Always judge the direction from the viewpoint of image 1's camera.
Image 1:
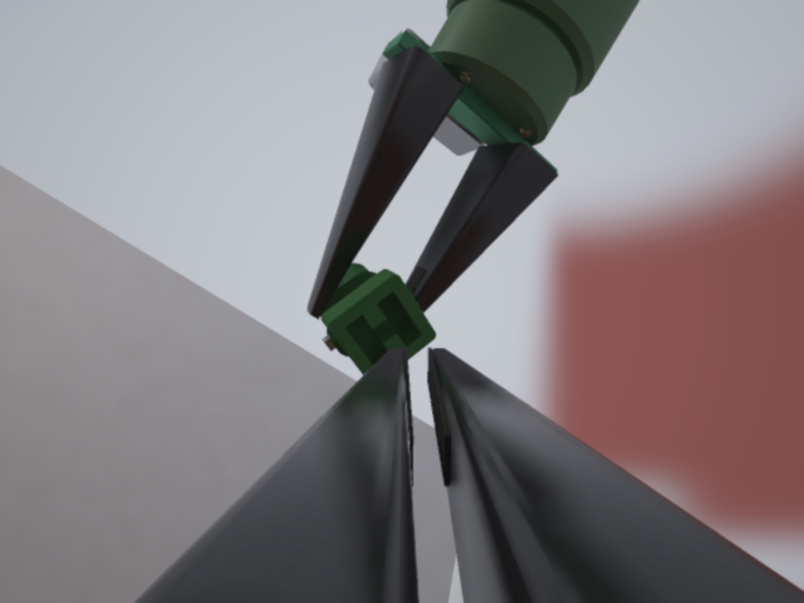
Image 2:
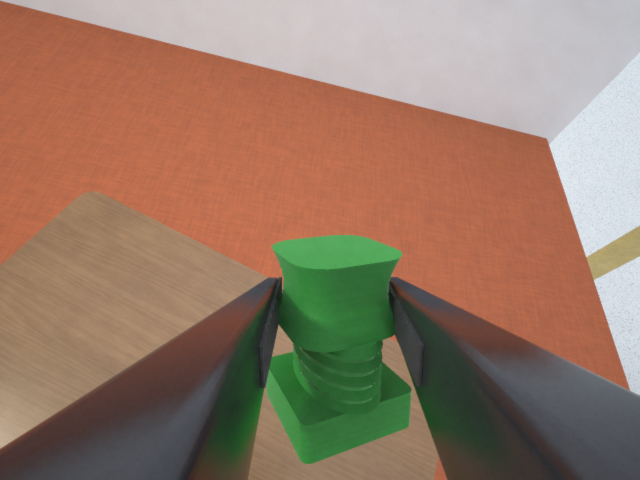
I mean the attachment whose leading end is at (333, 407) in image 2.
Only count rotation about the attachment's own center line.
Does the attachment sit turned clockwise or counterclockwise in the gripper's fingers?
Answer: Clockwise
